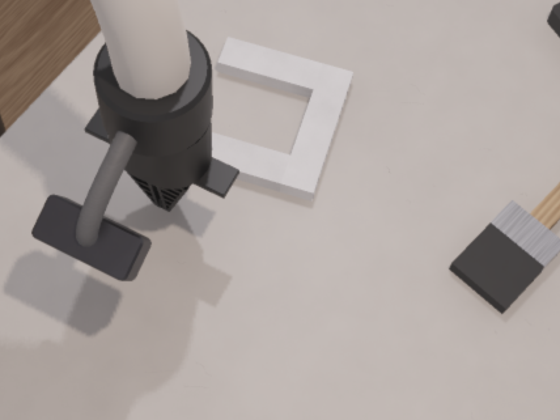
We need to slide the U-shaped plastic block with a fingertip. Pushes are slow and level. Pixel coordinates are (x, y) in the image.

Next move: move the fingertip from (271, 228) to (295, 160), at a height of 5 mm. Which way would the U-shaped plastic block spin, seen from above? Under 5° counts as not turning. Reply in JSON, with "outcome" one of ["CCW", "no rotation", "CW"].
{"outcome": "CCW"}
